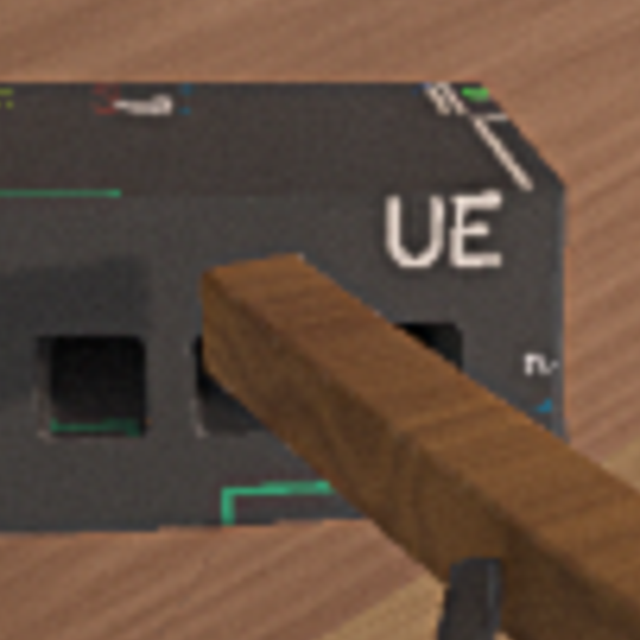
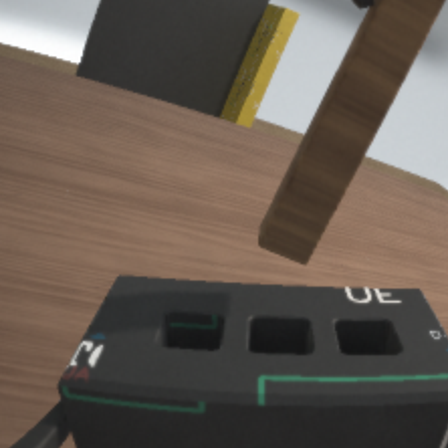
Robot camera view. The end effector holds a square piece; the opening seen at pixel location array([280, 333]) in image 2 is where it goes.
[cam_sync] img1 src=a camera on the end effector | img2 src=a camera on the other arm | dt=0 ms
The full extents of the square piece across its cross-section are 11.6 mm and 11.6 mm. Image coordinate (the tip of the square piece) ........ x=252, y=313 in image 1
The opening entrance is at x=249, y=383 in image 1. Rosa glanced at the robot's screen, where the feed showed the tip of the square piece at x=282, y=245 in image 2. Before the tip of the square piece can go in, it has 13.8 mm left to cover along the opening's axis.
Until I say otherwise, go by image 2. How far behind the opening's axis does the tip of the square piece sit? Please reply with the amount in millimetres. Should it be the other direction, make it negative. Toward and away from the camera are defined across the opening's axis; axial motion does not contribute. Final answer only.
15
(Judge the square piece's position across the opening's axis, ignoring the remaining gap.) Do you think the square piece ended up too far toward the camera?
No
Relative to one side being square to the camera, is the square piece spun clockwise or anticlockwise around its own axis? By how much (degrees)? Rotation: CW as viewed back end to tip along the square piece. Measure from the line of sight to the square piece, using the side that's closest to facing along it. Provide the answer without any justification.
12° anticlockwise
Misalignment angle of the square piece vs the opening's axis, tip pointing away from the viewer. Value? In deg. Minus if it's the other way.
-1
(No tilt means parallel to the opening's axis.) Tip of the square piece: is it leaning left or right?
Left.
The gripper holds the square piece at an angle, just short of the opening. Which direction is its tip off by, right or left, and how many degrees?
Left, 21 degrees
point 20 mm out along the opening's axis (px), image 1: x=263, y=465
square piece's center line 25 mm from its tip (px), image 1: x=367, y=408
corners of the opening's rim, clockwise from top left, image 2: x=249, y=315, x=308, y=317, x=314, y=353, x=247, y=351
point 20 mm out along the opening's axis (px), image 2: x=286, y=248
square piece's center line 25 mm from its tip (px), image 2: x=332, y=146
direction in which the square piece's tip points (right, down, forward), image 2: [-0.44, 0.85, 0.29]
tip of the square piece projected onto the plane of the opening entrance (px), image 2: x=278, y=297
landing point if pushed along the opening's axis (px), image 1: x=244, y=265
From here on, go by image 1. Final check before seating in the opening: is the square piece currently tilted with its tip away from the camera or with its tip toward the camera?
It is tilted with its tip 2° toward the camera.
